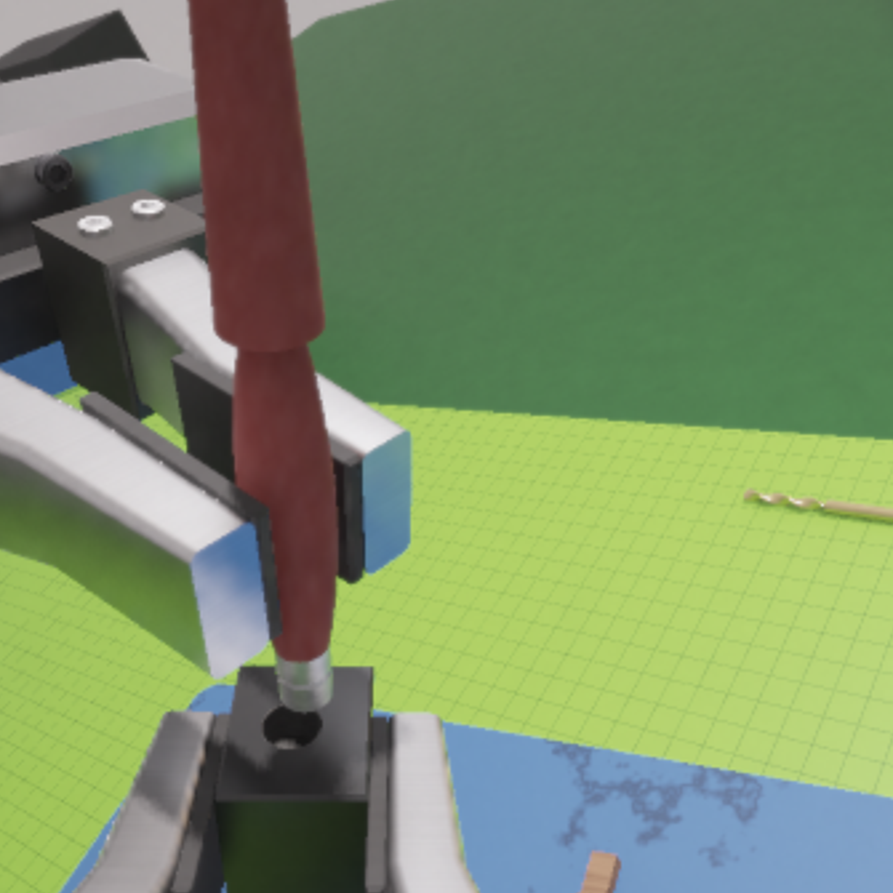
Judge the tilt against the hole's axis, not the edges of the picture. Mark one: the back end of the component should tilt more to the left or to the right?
right

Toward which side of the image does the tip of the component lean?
Right

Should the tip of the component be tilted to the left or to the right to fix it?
The tip should be tilted to the left.

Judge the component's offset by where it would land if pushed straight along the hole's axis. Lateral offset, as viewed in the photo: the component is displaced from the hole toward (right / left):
Right

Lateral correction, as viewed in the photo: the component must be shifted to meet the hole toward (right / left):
Left

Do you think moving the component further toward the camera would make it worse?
Yes

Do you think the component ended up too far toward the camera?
Yes

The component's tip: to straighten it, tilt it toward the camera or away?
Toward, by 2.0°.

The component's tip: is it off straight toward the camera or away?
Away, by 2.0°.

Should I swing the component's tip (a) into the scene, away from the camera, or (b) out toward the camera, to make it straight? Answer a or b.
b
